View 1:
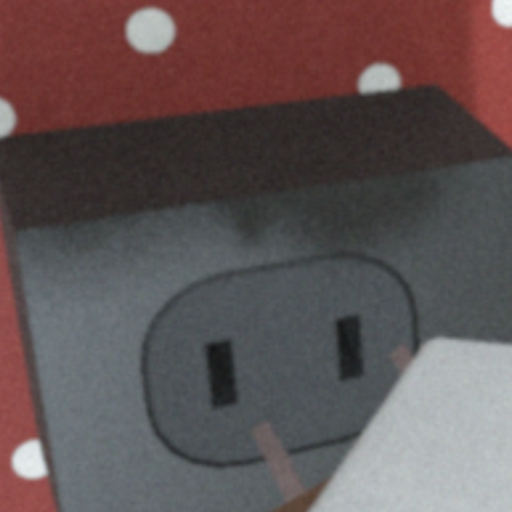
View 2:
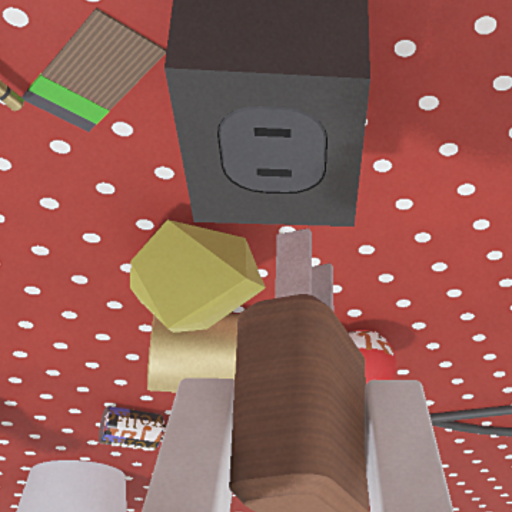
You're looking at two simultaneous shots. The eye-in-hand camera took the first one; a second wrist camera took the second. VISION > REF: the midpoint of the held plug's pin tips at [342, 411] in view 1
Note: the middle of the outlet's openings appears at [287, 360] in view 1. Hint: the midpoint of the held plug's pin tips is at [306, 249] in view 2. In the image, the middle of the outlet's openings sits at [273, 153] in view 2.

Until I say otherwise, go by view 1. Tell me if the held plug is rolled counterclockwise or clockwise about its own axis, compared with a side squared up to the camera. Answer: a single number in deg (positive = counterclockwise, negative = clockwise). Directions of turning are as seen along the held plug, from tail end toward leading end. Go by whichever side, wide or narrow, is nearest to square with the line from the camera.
-2

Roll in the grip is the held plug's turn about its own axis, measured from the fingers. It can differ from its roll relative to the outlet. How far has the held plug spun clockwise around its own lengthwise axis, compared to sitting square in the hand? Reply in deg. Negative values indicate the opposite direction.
-20

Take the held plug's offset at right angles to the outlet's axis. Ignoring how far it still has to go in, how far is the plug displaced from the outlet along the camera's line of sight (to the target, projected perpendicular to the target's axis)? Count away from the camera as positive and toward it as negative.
-6.8 mm

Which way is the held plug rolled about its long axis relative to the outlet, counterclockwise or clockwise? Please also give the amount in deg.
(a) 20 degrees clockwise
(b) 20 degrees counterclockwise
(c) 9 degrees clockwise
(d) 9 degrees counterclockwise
b
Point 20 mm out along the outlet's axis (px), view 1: [344, 457]
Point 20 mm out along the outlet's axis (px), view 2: [270, 234]
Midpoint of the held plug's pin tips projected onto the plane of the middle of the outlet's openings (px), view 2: [307, 152]
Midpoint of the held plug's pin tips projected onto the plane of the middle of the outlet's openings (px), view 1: [273, 300]
